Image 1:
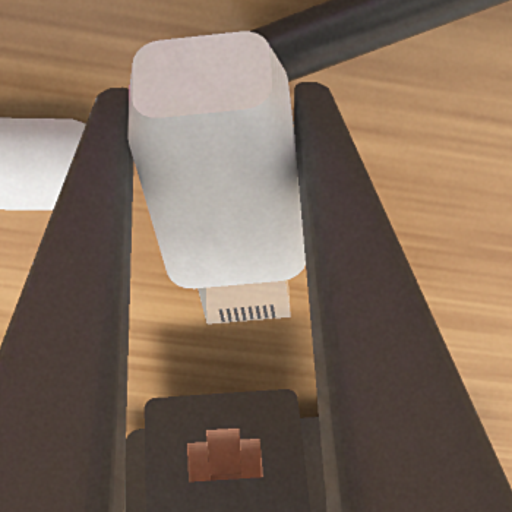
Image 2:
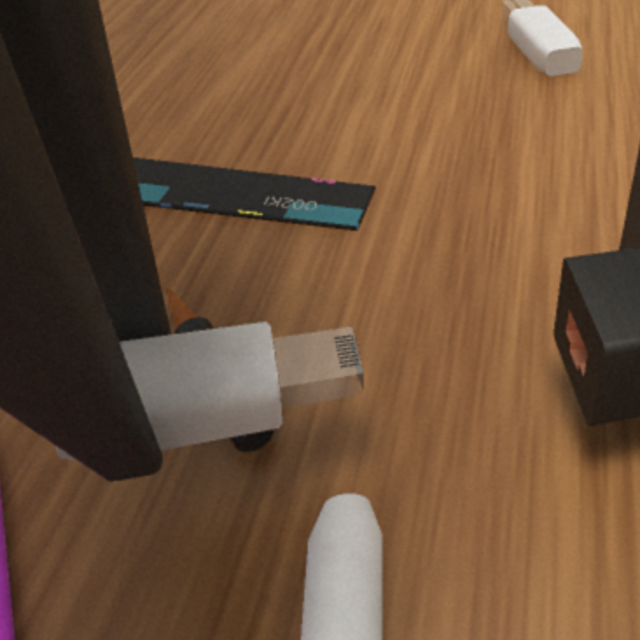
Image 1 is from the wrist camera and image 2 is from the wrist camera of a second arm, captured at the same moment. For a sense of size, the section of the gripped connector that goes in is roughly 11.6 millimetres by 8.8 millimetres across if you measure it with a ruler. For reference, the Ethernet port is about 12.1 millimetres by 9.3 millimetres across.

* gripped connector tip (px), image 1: (247, 300)
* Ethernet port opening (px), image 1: (224, 460)
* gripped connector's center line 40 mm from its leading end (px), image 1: (212, 126)
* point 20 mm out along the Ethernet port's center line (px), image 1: (219, 393)
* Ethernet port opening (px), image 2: (576, 342)
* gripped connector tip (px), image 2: (357, 360)
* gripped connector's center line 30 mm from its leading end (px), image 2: (186, 388)
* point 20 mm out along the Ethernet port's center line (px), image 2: (480, 358)
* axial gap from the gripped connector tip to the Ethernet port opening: 43 mm
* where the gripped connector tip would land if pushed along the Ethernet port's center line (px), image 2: (569, 324)
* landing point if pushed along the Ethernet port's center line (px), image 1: (254, 457)

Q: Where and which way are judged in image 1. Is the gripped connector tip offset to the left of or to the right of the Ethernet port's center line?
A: right

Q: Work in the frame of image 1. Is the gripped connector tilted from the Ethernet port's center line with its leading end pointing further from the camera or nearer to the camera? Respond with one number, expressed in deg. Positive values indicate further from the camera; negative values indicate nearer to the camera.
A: 6.2

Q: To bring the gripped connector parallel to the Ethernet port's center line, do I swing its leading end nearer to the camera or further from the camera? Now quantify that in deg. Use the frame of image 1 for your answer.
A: nearer, 6.2°

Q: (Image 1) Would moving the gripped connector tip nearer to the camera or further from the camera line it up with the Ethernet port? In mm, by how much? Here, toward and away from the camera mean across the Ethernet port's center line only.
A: 0 mm

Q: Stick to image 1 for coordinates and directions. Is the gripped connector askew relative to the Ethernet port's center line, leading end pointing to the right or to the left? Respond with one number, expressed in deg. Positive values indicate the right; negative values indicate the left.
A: 4.8

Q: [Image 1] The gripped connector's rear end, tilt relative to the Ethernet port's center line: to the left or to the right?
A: left

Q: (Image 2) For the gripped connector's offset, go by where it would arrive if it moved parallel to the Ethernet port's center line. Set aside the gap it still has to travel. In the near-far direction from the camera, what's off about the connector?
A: It's too far from the camera.

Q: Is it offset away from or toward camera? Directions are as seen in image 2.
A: Away
